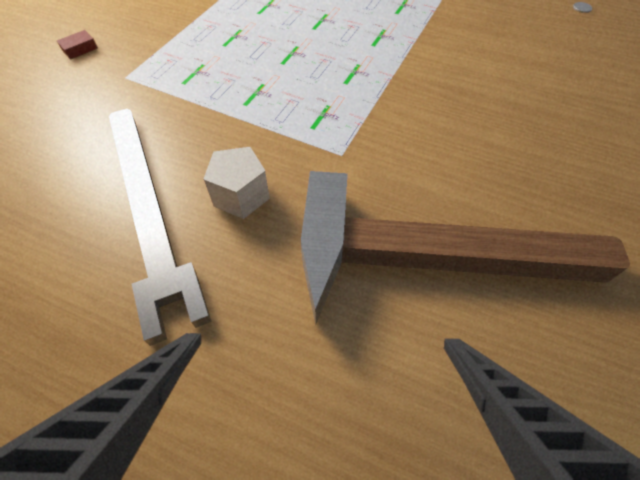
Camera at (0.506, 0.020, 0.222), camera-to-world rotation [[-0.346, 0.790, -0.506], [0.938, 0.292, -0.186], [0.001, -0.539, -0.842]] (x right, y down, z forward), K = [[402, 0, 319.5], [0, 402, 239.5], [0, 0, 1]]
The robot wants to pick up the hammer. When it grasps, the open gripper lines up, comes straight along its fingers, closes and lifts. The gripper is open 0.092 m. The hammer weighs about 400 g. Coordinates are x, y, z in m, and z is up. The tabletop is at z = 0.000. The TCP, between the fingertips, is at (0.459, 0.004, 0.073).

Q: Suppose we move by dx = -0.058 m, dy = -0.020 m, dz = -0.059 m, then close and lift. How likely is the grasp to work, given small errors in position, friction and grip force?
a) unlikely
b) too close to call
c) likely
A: b
